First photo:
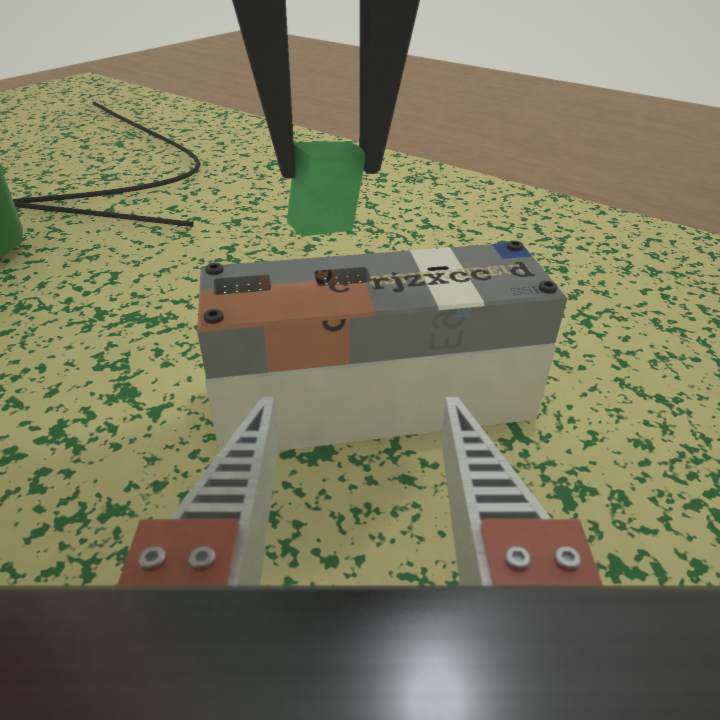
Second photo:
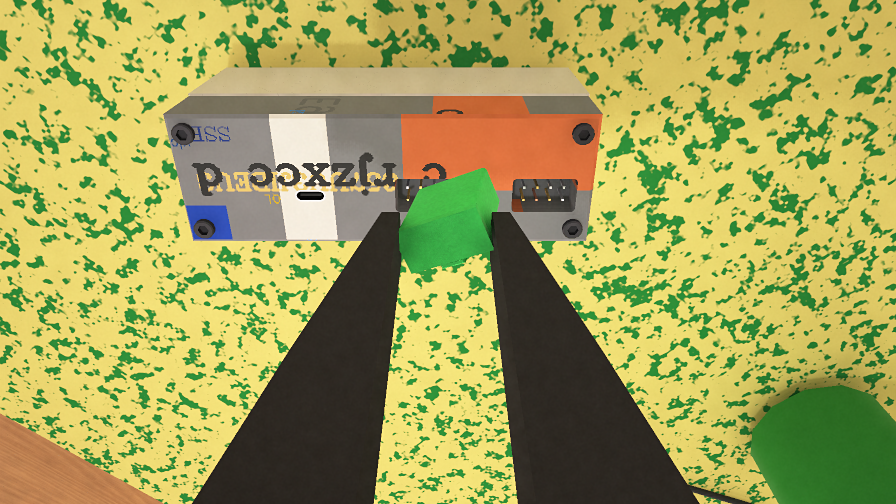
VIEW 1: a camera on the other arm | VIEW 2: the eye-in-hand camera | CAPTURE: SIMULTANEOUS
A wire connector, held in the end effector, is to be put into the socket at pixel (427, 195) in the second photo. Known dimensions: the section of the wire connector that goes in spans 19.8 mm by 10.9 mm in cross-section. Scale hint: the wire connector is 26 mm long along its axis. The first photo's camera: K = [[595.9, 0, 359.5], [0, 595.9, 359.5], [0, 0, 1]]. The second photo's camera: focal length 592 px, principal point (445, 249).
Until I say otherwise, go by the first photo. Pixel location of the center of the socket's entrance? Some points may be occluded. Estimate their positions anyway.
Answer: (342, 276)

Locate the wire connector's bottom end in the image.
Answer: (319, 226)

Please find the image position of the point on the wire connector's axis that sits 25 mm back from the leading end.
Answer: (331, 150)

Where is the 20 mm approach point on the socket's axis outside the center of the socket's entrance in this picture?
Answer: (342, 227)

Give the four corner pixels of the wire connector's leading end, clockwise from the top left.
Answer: (285, 222), (336, 216), (353, 230), (301, 237)

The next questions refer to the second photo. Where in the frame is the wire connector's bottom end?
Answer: (458, 196)

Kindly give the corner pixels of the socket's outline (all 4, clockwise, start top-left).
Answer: (394, 178), (459, 178), (459, 212), (395, 212)

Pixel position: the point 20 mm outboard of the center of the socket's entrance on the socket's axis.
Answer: (425, 224)

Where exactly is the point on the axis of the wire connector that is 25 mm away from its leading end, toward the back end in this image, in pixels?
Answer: (442, 240)

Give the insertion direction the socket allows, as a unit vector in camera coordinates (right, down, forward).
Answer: [0.00, -0.49, 0.87]

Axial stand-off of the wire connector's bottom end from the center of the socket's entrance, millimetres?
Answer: 26.5 mm

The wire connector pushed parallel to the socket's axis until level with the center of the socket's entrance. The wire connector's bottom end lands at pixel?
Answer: (457, 160)

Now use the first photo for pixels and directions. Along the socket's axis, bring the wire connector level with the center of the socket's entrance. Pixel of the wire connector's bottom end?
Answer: (321, 295)

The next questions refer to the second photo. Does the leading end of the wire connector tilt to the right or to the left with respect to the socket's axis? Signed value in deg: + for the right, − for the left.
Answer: +10

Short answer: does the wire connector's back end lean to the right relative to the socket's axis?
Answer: no

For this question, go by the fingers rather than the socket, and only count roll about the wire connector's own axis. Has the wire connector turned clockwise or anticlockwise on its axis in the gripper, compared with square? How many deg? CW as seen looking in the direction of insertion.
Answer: anticlockwise, 23°

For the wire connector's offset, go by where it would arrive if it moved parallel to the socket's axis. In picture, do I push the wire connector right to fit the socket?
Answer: No

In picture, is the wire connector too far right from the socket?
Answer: Yes

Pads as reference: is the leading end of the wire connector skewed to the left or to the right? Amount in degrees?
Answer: right, 10°

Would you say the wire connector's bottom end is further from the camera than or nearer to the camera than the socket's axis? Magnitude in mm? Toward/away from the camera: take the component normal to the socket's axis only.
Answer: nearer, 11.9 mm

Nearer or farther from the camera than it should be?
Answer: nearer

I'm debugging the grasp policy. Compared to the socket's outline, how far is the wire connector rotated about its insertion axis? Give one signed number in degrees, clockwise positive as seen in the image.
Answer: -23°

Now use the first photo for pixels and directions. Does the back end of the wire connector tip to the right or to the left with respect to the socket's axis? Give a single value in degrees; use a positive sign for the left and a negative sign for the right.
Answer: -9

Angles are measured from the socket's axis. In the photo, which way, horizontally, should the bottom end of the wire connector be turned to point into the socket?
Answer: Right
